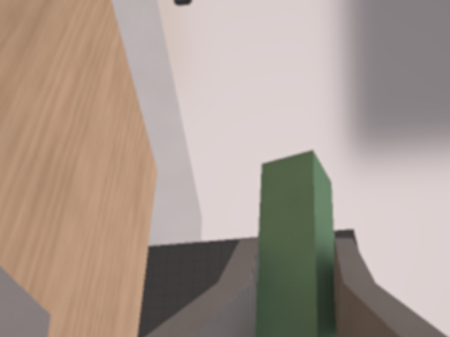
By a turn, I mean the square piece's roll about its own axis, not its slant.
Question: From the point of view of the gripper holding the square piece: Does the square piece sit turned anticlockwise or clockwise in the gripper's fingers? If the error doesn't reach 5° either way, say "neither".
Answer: anticlockwise

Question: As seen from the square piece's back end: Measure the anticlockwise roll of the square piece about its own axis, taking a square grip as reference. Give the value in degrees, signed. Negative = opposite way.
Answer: +22

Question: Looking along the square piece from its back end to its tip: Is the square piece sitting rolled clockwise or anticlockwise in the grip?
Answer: anticlockwise

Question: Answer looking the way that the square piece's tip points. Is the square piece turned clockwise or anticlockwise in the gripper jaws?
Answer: anticlockwise
